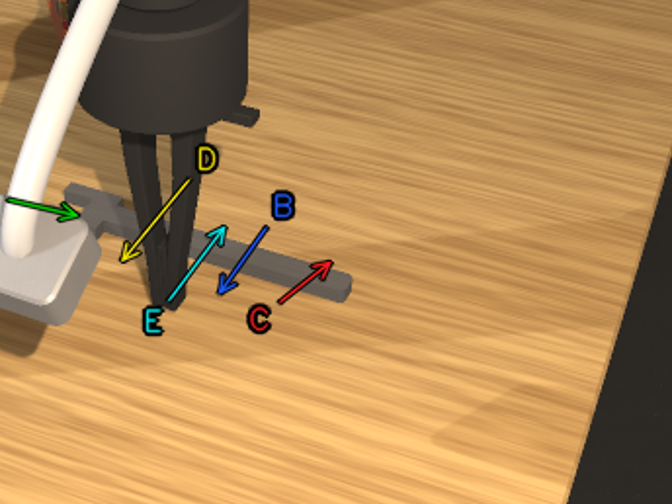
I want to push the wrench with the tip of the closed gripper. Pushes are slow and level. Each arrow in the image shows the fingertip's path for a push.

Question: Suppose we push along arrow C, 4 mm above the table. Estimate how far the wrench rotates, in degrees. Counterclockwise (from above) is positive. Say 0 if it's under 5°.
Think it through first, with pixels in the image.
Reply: The push goes from [280, 302] to [329, 262].
In the image, it goes mostly right.
The center of mass is at [184, 240].
The push's line passes below the center of mass.
Pushing right, below the center of mass, turns it counterclockwise.
Answer: 15
